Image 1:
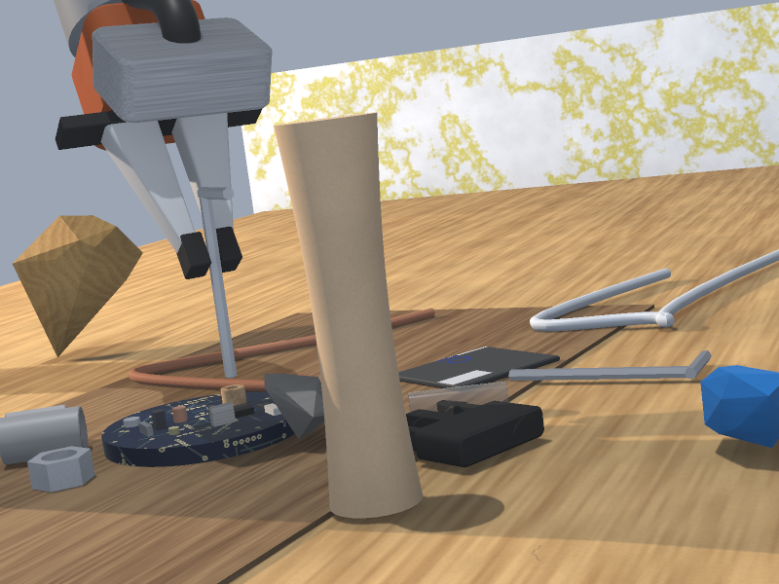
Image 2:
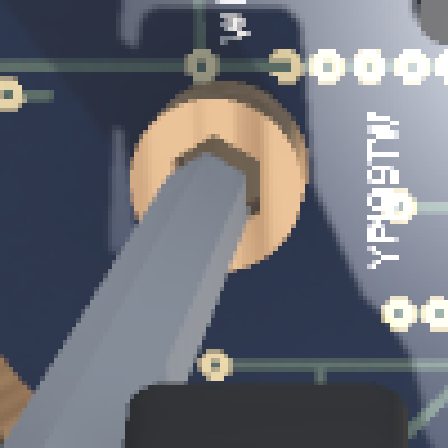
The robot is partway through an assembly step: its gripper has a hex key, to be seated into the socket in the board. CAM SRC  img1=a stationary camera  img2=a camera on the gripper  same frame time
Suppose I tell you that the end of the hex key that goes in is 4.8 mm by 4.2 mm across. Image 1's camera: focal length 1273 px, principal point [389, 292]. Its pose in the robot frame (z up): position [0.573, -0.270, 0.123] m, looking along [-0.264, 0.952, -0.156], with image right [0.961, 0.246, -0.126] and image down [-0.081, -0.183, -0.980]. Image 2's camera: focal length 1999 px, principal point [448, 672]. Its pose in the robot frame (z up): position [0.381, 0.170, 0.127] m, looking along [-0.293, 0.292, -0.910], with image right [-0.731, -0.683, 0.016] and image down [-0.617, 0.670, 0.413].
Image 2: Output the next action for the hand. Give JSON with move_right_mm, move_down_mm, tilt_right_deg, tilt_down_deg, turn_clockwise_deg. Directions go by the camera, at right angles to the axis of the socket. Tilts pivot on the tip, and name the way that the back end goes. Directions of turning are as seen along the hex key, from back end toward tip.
{"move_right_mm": 0.0, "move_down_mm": 0.3, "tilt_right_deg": 0, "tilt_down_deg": 0, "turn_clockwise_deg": 0}
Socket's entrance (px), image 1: [232, 387]
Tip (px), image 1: [231, 376]
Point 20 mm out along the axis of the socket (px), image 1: [225, 338]
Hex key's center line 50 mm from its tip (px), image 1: [213, 253]
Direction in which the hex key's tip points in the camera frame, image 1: [0.12, 0.98, 0.15]
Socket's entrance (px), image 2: [216, 186]
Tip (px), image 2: [208, 196]
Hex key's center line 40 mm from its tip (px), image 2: [98, 420]
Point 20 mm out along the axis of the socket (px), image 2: [178, 268]
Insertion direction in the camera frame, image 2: [-0.02, -0.41, 0.91]
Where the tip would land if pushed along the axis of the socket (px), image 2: [216, 180]
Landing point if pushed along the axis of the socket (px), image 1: [232, 387]
